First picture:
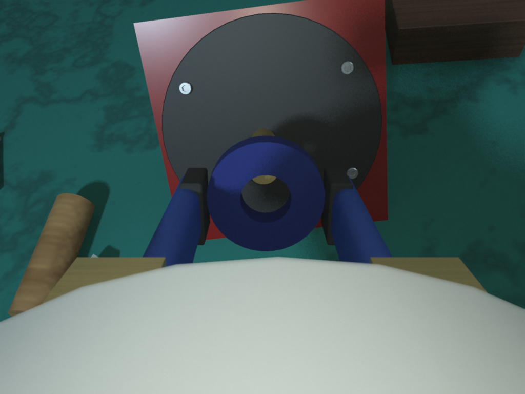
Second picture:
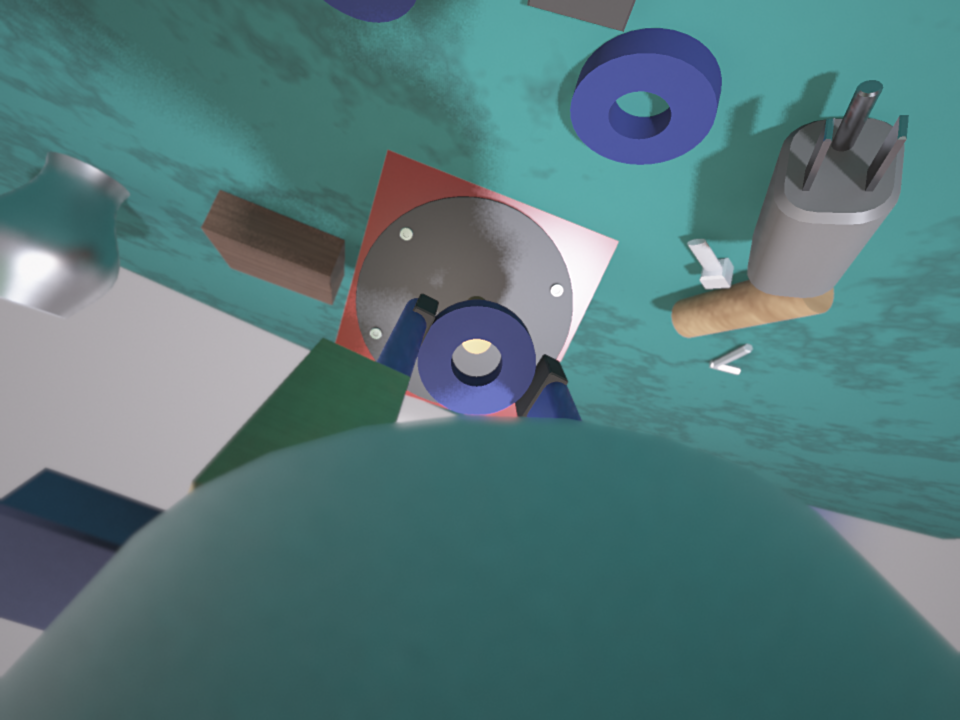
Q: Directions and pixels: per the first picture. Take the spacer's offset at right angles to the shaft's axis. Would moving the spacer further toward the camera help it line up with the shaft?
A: Yes
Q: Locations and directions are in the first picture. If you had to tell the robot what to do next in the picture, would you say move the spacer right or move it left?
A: I'd say move it left.
